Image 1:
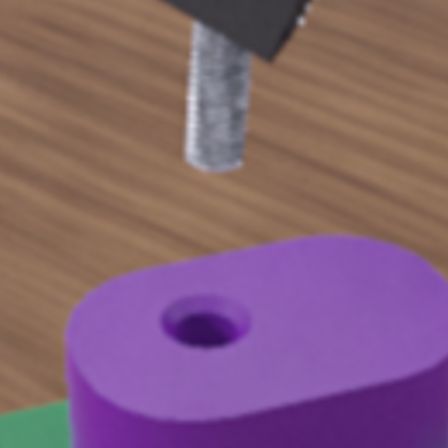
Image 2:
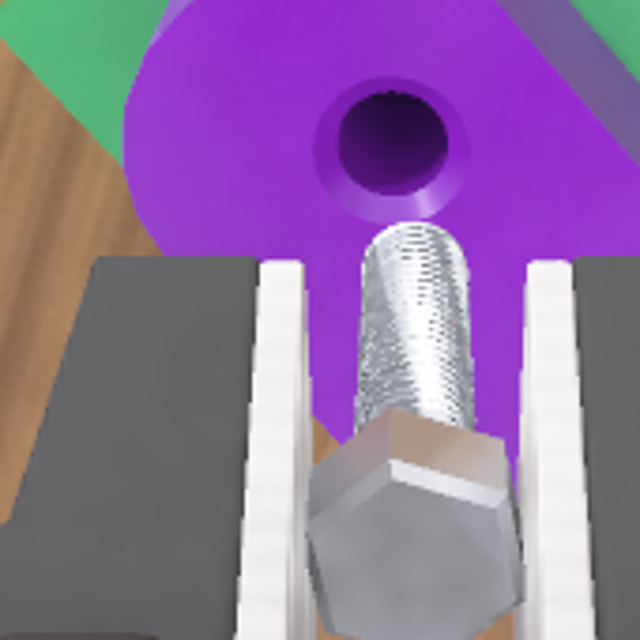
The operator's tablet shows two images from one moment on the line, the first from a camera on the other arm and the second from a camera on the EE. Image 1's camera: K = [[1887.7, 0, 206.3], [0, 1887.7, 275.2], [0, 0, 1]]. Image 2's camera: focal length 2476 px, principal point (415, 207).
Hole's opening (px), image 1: (205, 321)
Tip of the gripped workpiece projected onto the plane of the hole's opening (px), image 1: (212, 309)
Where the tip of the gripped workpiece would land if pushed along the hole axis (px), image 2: (426, 151)
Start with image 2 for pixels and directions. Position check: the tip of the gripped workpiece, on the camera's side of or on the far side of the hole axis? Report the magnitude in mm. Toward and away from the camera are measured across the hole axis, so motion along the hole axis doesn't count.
0 mm
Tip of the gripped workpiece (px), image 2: (414, 267)
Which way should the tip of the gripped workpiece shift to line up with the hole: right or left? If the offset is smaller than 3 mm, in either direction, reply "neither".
neither
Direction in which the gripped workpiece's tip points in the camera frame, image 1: [-0.06, 0.83, 0.55]
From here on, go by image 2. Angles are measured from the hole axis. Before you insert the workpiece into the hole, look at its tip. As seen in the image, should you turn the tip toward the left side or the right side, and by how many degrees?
The right side, 2.4 degrees
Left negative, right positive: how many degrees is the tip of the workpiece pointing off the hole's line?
-2.4°
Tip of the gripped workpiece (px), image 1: (215, 158)
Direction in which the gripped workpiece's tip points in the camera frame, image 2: [0.00, -0.39, 0.92]
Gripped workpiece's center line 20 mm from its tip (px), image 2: (414, 439)
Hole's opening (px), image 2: (391, 151)
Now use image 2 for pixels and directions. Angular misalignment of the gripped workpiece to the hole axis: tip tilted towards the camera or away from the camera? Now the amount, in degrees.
Towards, 1.9°
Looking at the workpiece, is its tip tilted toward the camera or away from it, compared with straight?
toward
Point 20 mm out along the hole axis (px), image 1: (207, 162)
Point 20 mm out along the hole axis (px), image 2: (374, 273)
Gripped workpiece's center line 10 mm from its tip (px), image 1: (221, 71)
